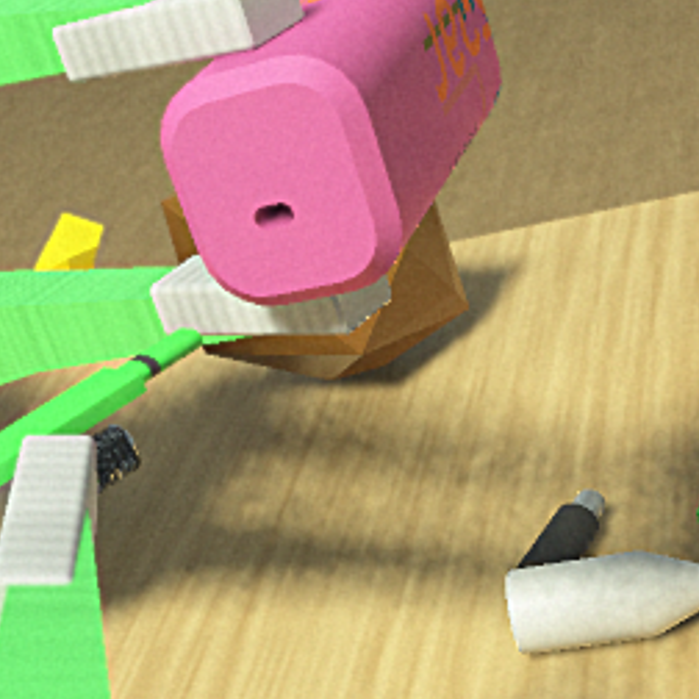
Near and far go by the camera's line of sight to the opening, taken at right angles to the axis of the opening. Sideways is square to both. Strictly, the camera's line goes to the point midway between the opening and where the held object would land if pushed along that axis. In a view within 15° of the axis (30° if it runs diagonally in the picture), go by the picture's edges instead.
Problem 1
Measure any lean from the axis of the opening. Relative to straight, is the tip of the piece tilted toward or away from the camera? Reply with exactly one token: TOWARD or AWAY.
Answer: TOWARD
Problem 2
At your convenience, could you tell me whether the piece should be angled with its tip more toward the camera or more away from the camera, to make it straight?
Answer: Away
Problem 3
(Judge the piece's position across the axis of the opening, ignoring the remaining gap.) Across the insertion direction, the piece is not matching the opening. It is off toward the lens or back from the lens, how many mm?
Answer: Back from the lens, 12.3 mm.
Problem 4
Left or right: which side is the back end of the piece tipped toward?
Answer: Left
